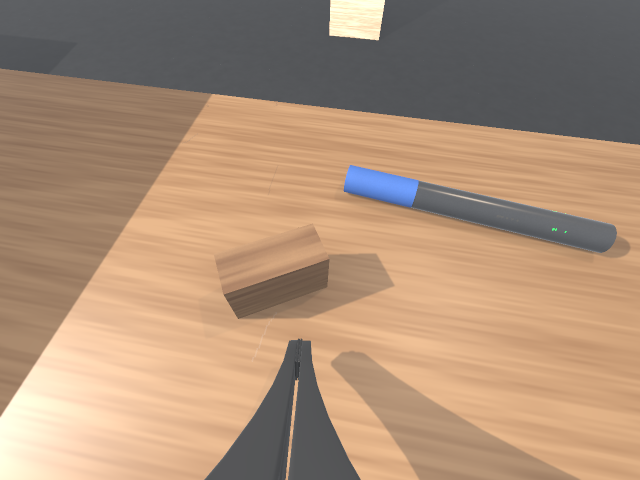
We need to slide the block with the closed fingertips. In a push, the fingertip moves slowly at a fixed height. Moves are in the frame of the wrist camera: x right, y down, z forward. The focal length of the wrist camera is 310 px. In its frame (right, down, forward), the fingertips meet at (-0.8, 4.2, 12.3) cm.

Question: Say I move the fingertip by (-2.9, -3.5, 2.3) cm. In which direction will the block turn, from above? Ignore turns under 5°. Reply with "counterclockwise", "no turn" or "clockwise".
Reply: clockwise

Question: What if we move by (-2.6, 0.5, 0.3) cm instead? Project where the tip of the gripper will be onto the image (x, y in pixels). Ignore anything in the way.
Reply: (236, 356)

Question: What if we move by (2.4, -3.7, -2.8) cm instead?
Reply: (371, 258)
